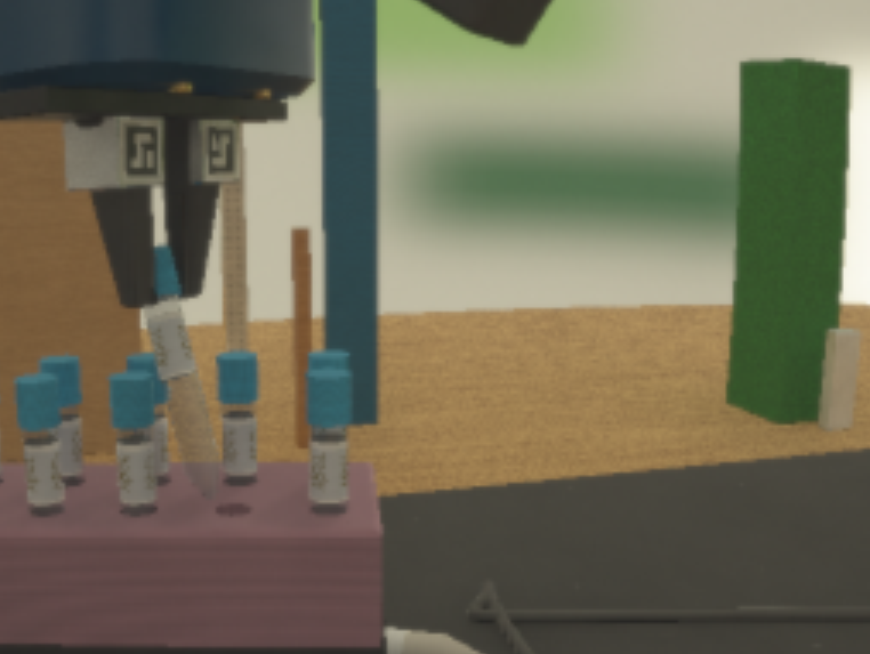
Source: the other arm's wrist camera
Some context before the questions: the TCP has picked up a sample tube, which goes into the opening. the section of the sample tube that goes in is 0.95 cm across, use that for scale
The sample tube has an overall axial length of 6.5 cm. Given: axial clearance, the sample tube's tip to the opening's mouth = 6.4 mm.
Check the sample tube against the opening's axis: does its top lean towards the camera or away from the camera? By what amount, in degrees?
away, 16°

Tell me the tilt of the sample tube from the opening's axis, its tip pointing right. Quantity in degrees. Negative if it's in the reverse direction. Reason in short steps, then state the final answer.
Tip at (211, 499)
50 mm back along its center line: (162, 309)
If it were straight, that would be at (203, 302)
The difference has a component of 43.4 px left
At about 4.04 px/mm, that's 43.4 / 4.04 = 10.7 mm
Its top leans asin(10.7 / 50) = 12° that way, so its tip points right
So: 12
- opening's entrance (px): (233, 509)
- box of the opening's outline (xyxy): [214, 503, 252, 516]
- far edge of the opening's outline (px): (232, 503)
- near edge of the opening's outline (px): (233, 516)
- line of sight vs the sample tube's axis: 88°
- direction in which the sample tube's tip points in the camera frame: [0.25, 0.97, 0.05]
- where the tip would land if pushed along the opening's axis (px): (212, 523)
